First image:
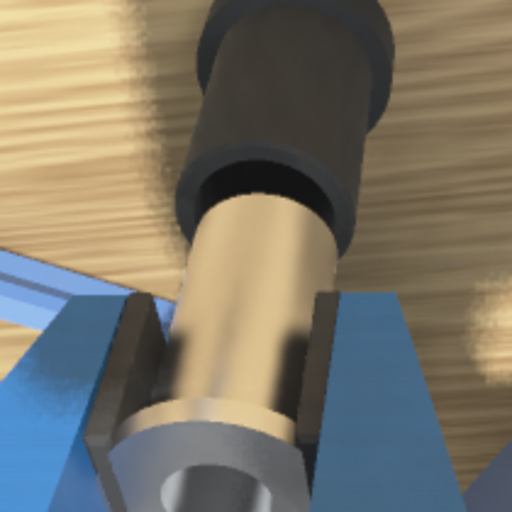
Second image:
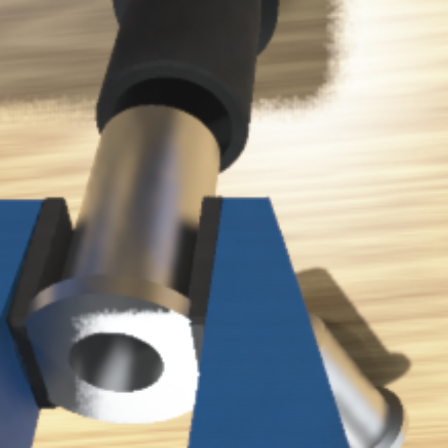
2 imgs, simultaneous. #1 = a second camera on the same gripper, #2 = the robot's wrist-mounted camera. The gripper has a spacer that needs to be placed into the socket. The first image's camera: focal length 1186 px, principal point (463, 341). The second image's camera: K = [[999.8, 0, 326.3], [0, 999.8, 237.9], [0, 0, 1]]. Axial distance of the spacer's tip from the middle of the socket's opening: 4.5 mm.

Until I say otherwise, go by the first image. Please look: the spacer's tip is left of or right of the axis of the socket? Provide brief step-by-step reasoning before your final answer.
Tip at (266, 251), socket at (264, 218)
Gap along the axis ≈ 4.5 mm
Pushed straight in, it lands at (273, 218)
Its miss has a component of 8.2 px right
Scale that way ≈ 11.75 px/mm
Offset = 8.2 / 11.75 = 0.7 mm
So: right
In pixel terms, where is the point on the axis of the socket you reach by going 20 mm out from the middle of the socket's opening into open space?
(230, 383)
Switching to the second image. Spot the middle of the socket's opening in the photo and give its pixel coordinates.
(172, 127)
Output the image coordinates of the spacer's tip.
(159, 154)
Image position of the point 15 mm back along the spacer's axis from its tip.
(137, 261)
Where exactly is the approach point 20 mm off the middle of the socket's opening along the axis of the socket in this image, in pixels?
(145, 266)
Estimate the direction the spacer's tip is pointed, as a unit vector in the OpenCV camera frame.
[0.01, -0.69, 0.73]
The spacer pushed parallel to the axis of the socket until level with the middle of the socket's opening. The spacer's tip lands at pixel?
(165, 126)
